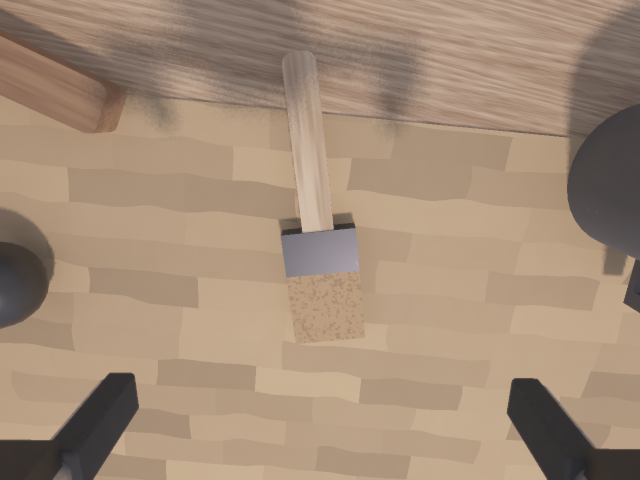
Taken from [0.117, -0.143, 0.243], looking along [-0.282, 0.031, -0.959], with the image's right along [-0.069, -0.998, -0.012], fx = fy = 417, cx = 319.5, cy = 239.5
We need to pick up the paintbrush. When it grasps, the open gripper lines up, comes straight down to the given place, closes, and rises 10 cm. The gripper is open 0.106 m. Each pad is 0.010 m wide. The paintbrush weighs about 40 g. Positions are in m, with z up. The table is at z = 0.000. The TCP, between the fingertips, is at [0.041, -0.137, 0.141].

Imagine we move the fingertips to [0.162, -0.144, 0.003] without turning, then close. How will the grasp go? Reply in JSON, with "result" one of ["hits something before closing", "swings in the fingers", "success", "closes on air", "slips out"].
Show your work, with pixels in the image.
Open fingertips: [221, 26] and [424, 27]
Their height above the table: 0.003 m
Way in: clear.
Between the pads: nothing. They close 0.008 m to the side of it.
Answer: {"result": "closes on air"}

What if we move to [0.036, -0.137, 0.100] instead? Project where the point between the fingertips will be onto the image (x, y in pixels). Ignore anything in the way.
[323, 335]

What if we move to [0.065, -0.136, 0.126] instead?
[315, 294]

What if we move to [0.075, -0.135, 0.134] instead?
[308, 272]

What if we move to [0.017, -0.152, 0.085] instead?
[362, 354]
